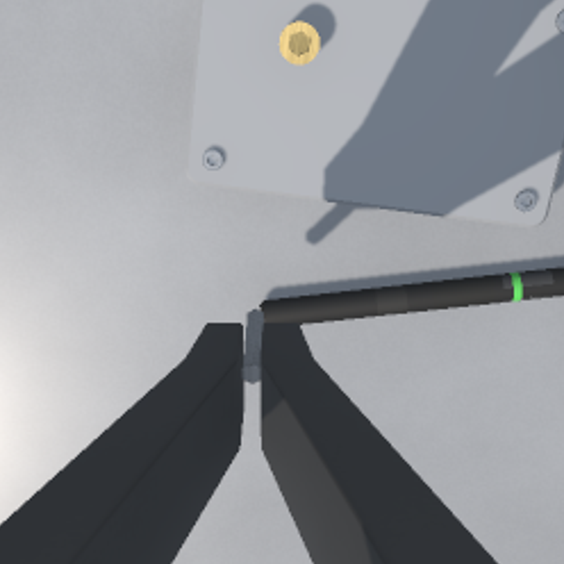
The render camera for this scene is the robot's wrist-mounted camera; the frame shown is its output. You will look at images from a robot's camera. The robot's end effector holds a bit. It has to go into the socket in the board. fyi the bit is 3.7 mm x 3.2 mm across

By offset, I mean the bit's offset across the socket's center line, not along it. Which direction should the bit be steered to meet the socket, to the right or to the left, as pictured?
It should be steered to the right.

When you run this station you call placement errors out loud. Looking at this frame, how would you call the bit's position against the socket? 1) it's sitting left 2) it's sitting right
1

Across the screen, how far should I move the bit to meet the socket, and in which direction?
8.5 mm to the right

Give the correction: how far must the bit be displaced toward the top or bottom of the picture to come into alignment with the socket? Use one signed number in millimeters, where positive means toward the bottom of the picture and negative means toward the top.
-50.8 mm
